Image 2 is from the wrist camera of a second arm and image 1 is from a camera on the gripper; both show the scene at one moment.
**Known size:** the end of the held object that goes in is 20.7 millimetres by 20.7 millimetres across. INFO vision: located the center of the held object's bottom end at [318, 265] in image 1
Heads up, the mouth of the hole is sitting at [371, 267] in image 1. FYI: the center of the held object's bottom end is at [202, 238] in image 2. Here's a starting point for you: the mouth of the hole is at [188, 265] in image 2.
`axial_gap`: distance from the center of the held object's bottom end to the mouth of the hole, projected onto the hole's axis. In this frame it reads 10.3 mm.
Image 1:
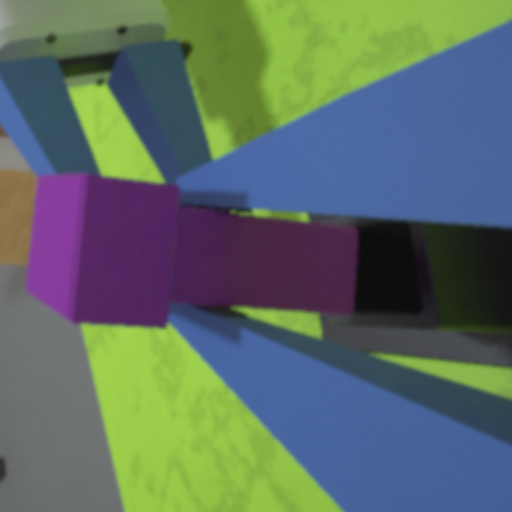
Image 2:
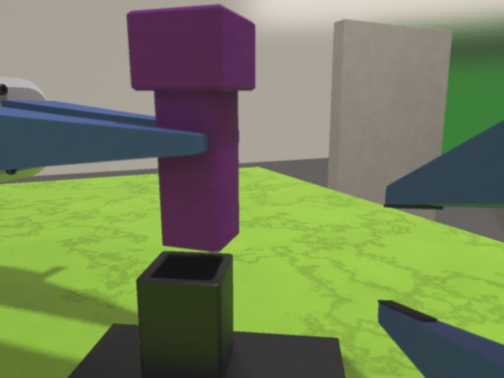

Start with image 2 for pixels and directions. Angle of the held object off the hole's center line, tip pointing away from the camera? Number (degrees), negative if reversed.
+2

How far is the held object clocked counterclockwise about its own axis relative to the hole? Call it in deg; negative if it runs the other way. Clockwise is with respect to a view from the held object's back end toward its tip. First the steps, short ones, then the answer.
Across its tip, its midline runs from [175, 235] to [230, 241]
Matched to the hole, that would run from [173, 237] to [232, 239]
So it's rolled about 12° clockwise
So: -12

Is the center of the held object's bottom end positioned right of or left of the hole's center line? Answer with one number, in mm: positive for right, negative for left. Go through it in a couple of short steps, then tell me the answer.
Tip at [202, 238], hole at [188, 265]
Gap along the axis ≈ 10.3 mm
Pushed straight in, it lands at [203, 266]
Its miss has a component of 14.9 px right
Scale that way ≈ 2.89 px/mm
Offset = 14.9 / 2.89 = 5.2 mm
So: +5.2

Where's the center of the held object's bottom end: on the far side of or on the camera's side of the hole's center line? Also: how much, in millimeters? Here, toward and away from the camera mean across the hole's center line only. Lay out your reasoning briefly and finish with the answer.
Image 2: tip at [202, 238], hole at [188, 265]
Image 1: tip at [318, 265], hole at [371, 267]
Let g be the gap along the axis, d the offset away from image 2's camera, and s the offset to the right in image 2
s ≈ 5.1 mm
In image 2 it looks 8.9 mm out along the axis: 0.93 g + 0.38 d - 0.01 s = 8.9
In image 1 it looks 0.2 mm across the axis (down is positive): 0.94 d + 0.35 s = 0.2
Solving: g = 10.3 mm, d = -1.7 mm
So: camera's side, 1.7 mm
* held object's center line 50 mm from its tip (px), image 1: [138, 247]
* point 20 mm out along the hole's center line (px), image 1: [303, 263]
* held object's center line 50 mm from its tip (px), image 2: [197, 88]
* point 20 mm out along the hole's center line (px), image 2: [186, 210]
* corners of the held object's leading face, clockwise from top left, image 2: [160, 245], [188, 226], [240, 231], [218, 253]
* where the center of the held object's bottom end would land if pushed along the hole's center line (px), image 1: [351, 267]
